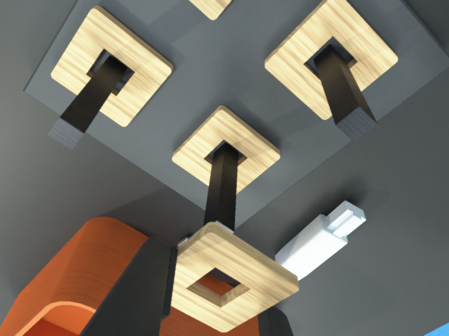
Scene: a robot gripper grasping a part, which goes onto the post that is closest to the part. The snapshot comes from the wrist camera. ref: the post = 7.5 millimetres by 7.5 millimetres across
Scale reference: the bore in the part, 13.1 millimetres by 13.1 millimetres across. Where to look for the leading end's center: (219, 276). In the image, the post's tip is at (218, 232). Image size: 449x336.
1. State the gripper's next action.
It's lined up and straight, so guide it straight on.
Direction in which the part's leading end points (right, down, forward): [0.06, -0.60, 0.80]
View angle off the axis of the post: 46 deg
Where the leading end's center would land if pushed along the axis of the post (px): (222, 231)
